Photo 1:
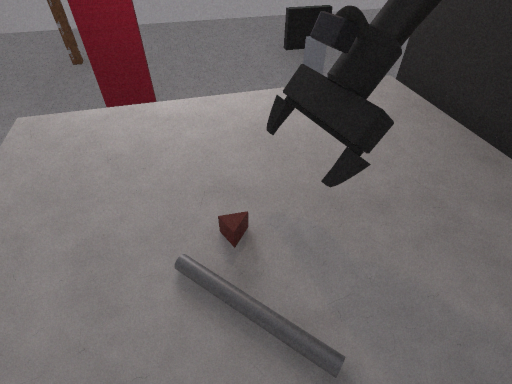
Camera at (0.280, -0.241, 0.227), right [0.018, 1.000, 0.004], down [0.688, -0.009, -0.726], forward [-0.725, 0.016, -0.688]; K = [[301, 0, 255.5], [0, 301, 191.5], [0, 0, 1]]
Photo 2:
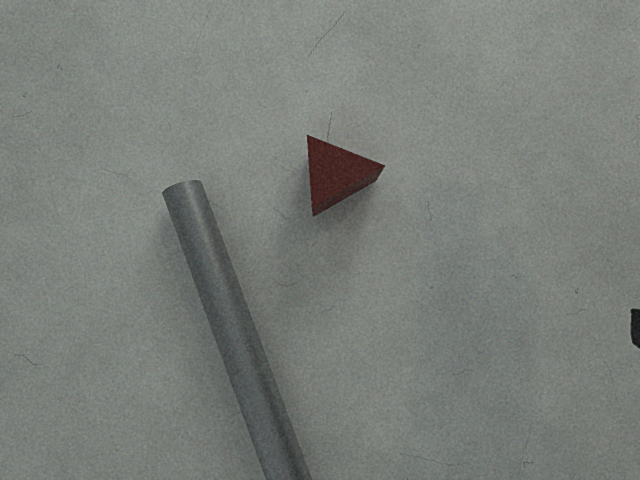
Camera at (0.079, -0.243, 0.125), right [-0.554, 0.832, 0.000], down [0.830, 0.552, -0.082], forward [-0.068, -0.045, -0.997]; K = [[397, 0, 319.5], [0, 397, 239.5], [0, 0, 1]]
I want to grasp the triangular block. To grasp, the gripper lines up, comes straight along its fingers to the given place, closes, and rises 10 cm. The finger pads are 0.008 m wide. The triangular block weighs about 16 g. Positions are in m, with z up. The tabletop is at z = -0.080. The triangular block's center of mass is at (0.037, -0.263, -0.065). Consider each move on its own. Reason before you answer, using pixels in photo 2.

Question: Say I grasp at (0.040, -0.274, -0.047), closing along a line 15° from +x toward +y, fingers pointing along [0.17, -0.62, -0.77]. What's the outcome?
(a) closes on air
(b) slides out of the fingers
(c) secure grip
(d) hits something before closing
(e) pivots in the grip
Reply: Open fingertips: (270, 273) and (347, 49)
Their height above the table: 0.033 m
Way in: clear.
Between the pads: nothing. They close 0.001 m short of it.
Answer: a

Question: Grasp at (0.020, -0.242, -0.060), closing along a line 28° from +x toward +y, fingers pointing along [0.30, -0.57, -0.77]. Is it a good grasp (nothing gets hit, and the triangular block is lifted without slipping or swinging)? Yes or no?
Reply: Open fingertips: (380, 281) and (399, 63)
Their height above the table: 0.020 m
Way in: clear.
Between the pads: nothing. They close 0.001 m to the side of it.
Answer: No

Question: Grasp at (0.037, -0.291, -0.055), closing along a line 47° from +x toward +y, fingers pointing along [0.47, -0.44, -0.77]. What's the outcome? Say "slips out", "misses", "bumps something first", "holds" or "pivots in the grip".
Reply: Open fingertips: (259, 33) and (309, 250)
Their height above the table: 0.025 m
Way in: clear.
The fingers overlap it by 0.010 m from their tips.
They meet a corner or a slope.
That's too steep for friction to hold.
Answer: slips out

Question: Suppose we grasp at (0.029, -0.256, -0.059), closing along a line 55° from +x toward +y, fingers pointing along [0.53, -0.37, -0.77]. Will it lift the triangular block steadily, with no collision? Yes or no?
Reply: Open fingertips: (313, 67) and (398, 272)
Their height above the table: 0.021 m
Way in: clear.
The fingers overlap it by 0.014 m from their tips.
Width at the pads: 0.014 m
Once gripped, the pads press on it about 25° from head-on.
Weight: about 16 g
Center of mass: (333, 177)
The pads can hold that.
Answer: Yes

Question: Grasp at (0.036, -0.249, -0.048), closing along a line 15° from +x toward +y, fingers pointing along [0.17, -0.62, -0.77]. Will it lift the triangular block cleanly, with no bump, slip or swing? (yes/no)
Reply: Open fingertips: (324, 299) and (398, 74)
Their height above the table: 0.032 m
Way in: clear.
The fingers overlap it by 0.001 m from their tips.
They meet a corner or a slope.
That's too steep for friction to hold.
Answer: no

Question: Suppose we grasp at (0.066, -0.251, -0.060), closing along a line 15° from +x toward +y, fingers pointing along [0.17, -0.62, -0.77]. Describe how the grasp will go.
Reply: Open fingertips: (284, 348) and (355, 134)
Their height above the table: 0.020 m
Way in: clear.
The fingers overlap it by 0.017 m from their tips.
Width at the pads: 0.021 m
Once gripped, the pads press on it about 25° from head-on.
Weight: about 16 g
Center of mass: (333, 177)
The pads can hold that.
Answer: It's held firmly, and lifts cleanly.

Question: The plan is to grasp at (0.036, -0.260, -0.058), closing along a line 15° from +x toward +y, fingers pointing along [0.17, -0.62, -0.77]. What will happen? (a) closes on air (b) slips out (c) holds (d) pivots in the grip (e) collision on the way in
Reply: Open fingertips: (304, 283) and (374, 72)
Their height above the table: 0.022 m
Way in: clear.
The fingers overlap it by 0.015 m from their tips.
Width at the pads: 0.022 m
Once gripped, the pads press on it about 25° from head-on.
Weight: about 16 g
Center of mass: (333, 177)
The pads can hold that.
Answer: c
